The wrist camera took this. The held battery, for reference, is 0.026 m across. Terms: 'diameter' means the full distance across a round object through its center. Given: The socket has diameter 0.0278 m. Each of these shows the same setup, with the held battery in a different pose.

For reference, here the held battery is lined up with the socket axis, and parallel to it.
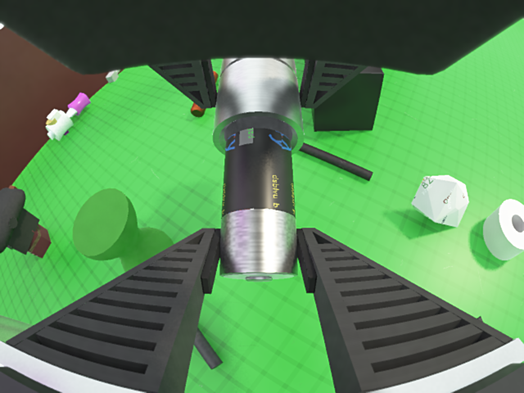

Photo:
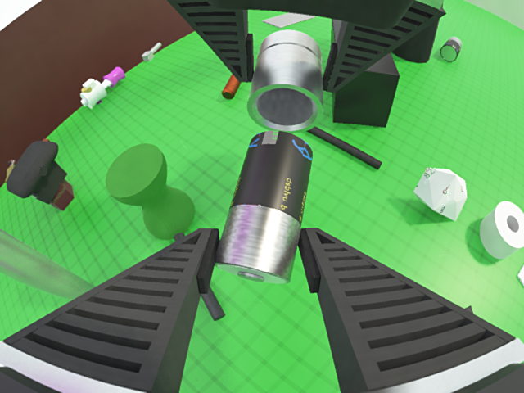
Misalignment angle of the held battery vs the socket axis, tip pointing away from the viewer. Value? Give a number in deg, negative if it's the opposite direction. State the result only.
3
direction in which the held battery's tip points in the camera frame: [0.22, -0.88, 0.42]

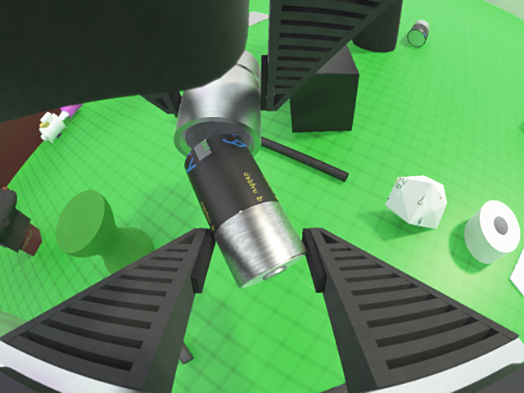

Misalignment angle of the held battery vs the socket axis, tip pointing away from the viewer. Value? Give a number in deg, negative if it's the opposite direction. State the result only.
7
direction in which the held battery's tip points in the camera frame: [-0.45, -0.82, 0.36]

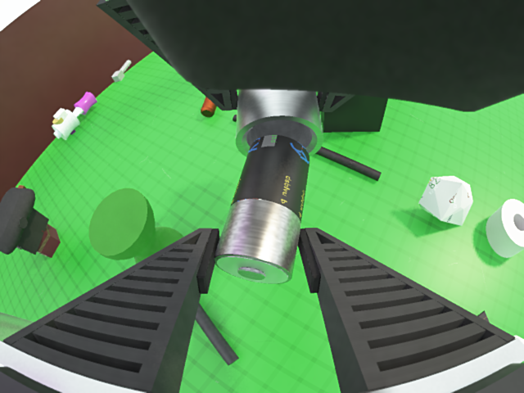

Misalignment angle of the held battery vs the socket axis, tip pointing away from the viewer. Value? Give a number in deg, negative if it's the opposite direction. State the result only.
13
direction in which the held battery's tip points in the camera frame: [0.21, -0.81, 0.55]

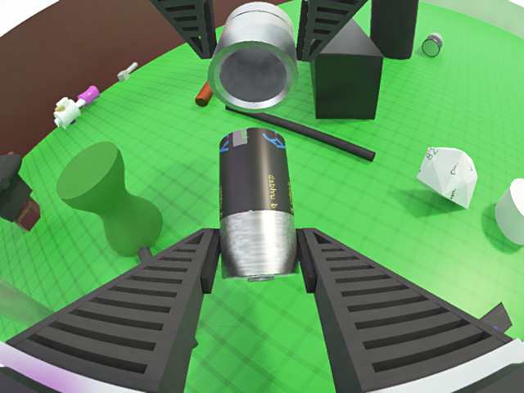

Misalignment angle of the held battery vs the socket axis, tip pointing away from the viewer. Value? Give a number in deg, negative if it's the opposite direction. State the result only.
-8
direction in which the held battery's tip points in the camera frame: [-0.07, -0.94, 0.34]

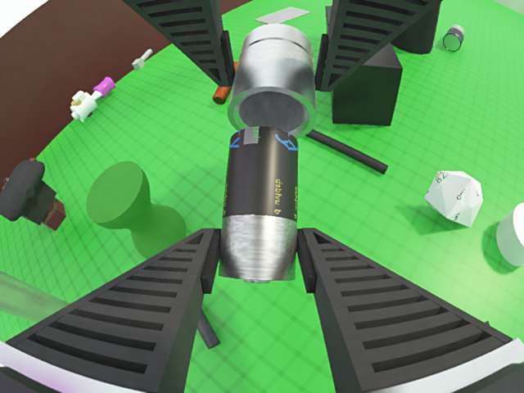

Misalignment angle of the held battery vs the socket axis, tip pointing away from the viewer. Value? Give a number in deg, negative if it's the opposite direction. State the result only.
-7
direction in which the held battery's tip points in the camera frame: [0.05, -0.96, 0.26]

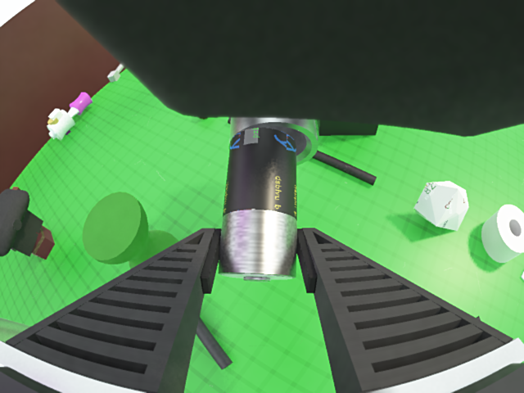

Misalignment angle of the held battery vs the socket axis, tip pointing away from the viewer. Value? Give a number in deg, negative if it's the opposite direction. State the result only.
-1
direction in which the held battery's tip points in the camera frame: [0.04, -0.93, 0.36]

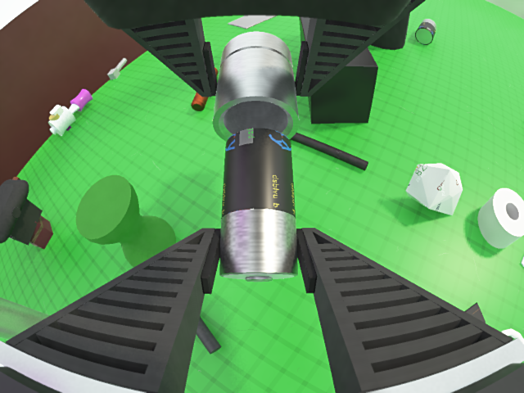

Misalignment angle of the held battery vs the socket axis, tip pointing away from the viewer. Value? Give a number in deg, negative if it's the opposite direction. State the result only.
0
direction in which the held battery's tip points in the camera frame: [-0.01, -0.93, 0.38]
